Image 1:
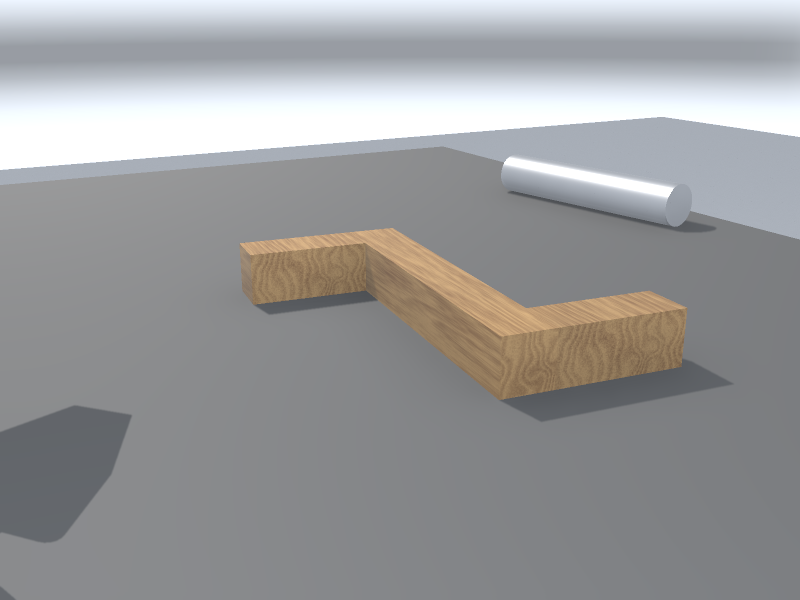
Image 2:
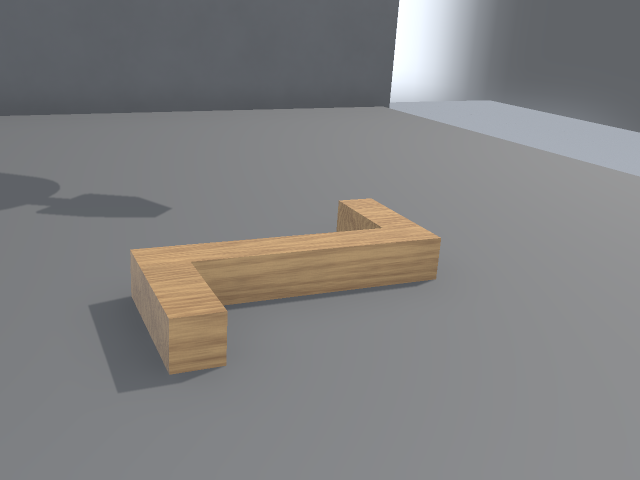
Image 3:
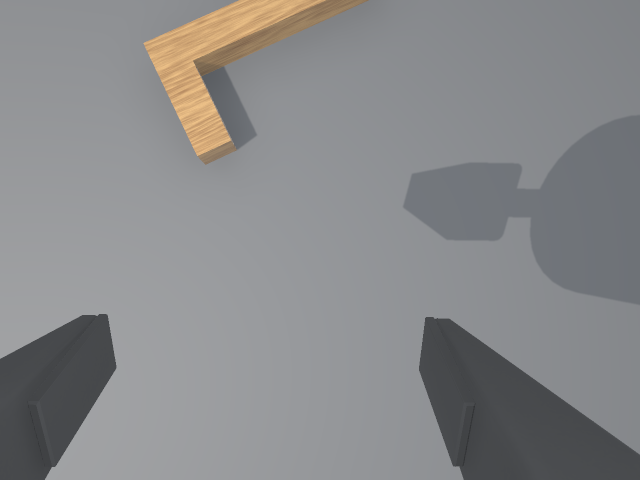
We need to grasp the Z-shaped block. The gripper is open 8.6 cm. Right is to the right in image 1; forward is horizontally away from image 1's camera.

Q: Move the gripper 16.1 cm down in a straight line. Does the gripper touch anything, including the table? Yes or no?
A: No
